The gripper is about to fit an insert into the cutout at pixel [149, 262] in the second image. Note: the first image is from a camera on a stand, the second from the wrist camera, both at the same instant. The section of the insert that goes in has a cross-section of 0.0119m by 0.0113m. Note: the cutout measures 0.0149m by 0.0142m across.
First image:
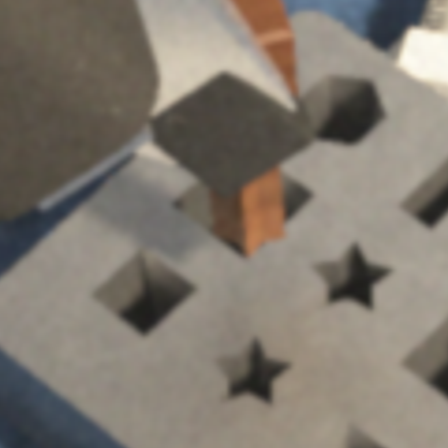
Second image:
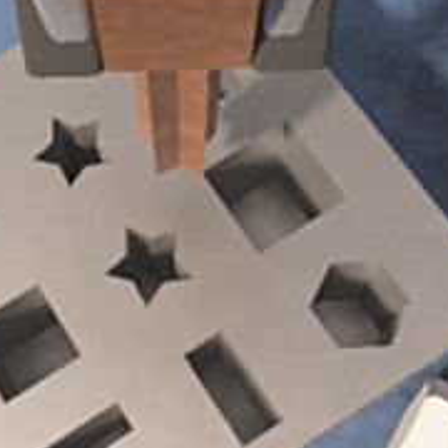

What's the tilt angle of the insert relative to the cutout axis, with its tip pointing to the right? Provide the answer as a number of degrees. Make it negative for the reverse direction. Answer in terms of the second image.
-2

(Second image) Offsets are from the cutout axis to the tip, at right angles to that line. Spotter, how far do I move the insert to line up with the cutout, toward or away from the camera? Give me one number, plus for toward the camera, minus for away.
+14.2 mm

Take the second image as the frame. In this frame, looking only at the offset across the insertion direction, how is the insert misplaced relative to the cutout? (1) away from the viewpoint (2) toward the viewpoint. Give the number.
1

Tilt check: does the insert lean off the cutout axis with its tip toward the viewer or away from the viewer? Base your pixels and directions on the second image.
away

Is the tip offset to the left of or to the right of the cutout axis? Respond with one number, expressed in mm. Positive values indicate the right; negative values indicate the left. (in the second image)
+8.0
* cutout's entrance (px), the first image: (350, 278)
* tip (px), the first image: (250, 228)
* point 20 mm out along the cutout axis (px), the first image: (345, 211)
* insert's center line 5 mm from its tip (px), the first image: (248, 210)
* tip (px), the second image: (179, 144)
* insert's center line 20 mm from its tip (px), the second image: (177, 87)
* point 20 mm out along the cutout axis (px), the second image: (139, 223)
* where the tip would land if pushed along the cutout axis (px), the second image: (182, 177)
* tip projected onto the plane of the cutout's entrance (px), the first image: (255, 273)
